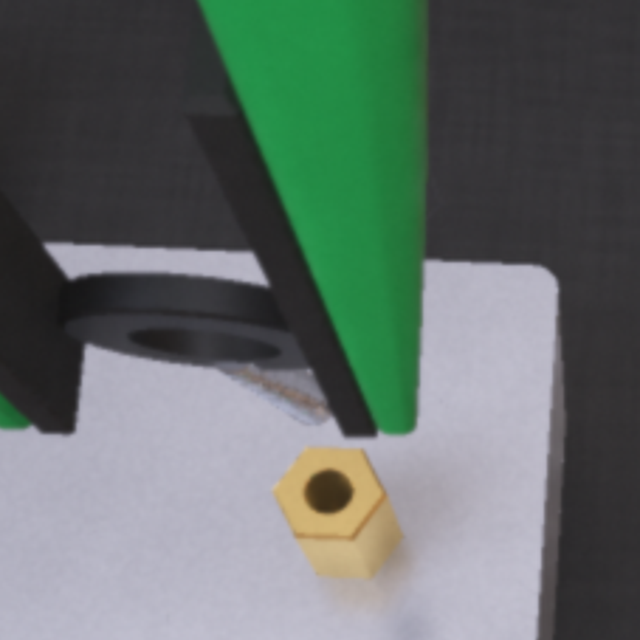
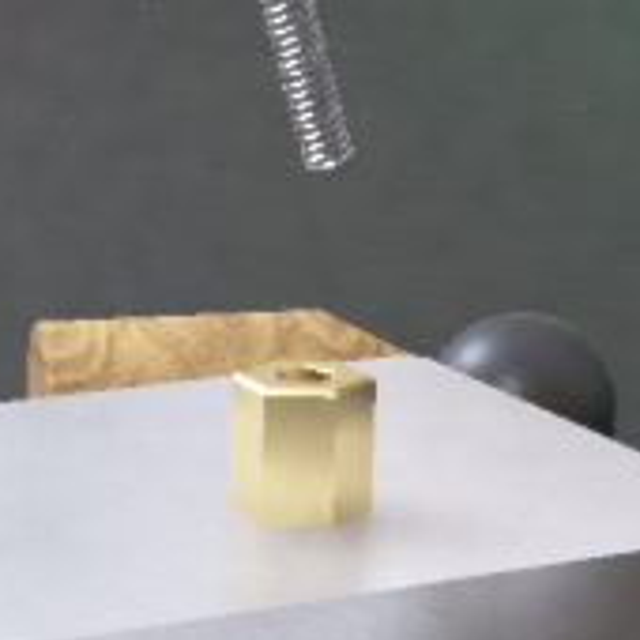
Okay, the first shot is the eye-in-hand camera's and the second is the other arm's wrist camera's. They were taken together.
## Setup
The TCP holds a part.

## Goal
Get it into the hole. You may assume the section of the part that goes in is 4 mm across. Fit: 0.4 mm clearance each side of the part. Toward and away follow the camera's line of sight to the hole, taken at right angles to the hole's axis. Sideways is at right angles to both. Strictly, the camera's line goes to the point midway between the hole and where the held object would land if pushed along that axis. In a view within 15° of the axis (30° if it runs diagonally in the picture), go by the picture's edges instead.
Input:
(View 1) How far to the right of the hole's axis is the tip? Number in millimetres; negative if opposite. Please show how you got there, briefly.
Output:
Tip at (313, 404), hole at (328, 491)
Gap along the axis ≈ 17.1 mm
Pushed straight in, it lands at (349, 485)
Its miss has a component of 21.3 px to the right
Scale that way ≈ 10.02 px/mm
Offset = 21.3 / 10.02 = 2.1 mm
So: 2.1

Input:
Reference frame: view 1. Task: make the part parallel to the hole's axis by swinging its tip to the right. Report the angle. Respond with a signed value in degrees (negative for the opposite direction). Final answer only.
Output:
-8

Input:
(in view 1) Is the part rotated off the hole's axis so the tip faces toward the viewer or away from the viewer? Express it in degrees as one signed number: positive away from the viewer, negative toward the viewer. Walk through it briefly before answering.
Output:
Tip at (313, 404)
30 mm back along its center line: (209, 328)
If it were straight, that would be at (215, 187)
The difference has a component of 113.4 px toward the viewer
At about 13.14 px/mm, that's 113.4 / 13.14 = 8.6 mm
Its top leans asin(8.6 / 30) = 17° that way, so its tip points away from the viewer
So: 17
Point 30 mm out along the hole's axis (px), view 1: (251, 333)
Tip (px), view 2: (329, 160)
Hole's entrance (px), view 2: (303, 374)
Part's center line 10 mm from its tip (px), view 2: (295, 33)
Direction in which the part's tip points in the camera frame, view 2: [0.30, 0.78, 0.55]
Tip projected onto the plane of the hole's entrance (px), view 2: (323, 379)

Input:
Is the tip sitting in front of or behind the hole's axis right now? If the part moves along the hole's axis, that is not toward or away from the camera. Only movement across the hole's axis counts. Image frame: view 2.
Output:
In front

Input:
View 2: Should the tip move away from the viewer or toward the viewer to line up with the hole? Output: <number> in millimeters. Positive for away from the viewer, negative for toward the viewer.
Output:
1.4
